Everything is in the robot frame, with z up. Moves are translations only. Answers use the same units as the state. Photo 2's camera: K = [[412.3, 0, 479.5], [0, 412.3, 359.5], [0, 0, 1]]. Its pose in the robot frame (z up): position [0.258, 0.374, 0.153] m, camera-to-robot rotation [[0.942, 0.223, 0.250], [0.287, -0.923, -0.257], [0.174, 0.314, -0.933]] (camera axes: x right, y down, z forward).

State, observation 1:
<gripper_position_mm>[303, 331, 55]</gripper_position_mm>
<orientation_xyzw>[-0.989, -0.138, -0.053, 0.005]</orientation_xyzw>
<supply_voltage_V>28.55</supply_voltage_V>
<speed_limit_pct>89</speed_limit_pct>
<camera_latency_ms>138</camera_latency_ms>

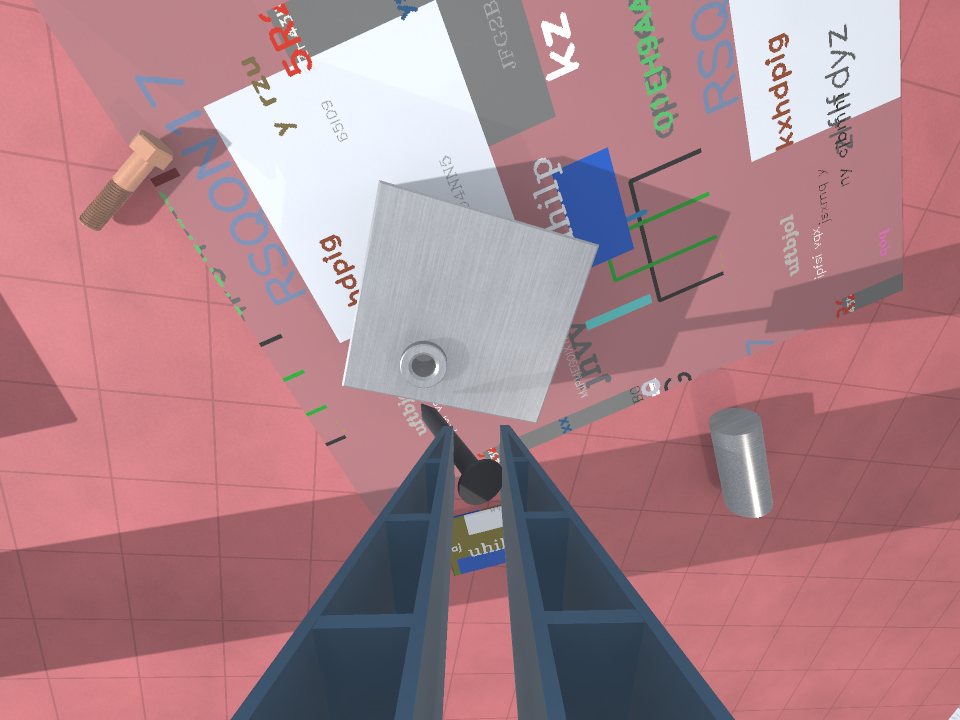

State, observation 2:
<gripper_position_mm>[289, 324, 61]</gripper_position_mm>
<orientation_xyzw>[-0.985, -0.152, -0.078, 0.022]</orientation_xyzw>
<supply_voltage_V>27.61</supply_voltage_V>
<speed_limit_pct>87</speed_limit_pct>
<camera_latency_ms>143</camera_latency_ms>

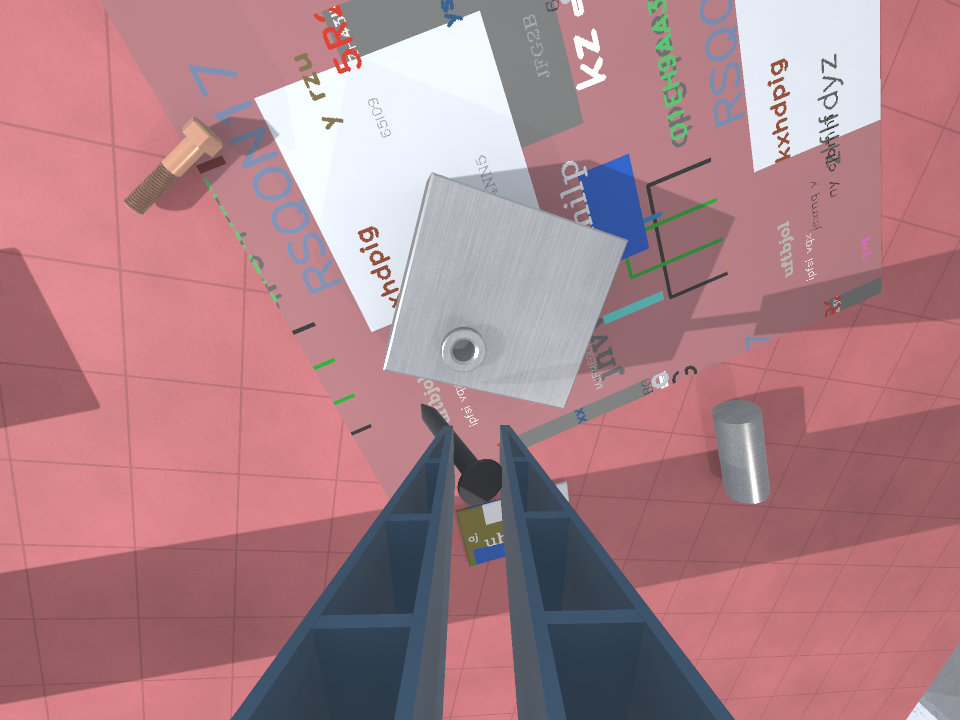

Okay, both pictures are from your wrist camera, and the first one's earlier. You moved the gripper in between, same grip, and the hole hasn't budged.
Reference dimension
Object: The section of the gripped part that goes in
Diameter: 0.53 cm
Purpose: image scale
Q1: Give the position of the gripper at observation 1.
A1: [303, 331, 55]
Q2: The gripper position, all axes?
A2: [289, 324, 61]
